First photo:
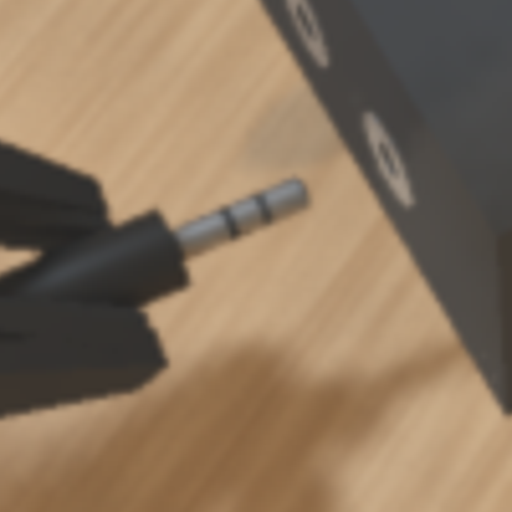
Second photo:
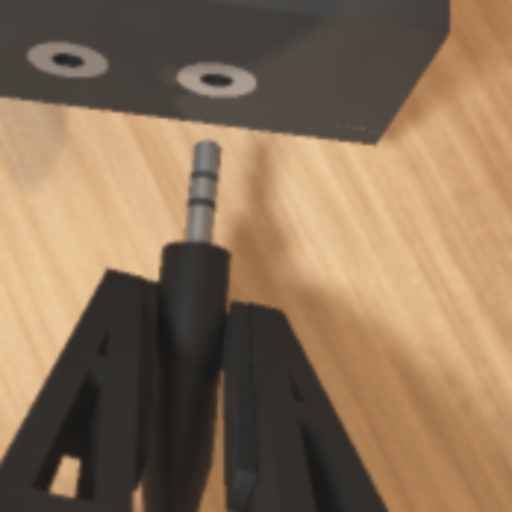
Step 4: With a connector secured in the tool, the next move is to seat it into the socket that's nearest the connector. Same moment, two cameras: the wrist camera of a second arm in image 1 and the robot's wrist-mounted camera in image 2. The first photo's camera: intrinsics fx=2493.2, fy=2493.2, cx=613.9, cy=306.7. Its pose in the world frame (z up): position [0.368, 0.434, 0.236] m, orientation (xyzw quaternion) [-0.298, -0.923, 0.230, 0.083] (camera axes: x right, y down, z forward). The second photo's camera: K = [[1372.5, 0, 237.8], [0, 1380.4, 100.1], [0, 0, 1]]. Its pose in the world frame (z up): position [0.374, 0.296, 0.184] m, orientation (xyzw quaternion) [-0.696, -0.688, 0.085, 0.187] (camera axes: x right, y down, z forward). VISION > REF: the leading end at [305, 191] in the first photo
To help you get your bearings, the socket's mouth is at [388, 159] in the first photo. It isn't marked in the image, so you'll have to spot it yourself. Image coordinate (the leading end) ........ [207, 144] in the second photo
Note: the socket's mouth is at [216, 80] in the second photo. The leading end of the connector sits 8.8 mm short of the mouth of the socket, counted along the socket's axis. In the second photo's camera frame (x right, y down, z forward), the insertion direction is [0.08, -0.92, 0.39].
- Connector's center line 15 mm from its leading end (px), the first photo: [163, 251]
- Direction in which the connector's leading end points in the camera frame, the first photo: [0.88, -0.40, 0.27]
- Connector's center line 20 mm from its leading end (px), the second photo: [191, 301]
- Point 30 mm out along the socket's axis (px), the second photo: [194, 314]
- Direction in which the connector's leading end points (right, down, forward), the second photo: [0.09, -0.90, 0.42]
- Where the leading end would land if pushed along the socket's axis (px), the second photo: [214, 78]
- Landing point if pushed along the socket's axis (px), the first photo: [386, 154]

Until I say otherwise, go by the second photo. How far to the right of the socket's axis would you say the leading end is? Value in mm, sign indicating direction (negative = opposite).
-0.3

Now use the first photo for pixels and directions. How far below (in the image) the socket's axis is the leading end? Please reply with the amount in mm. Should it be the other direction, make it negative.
-0.6
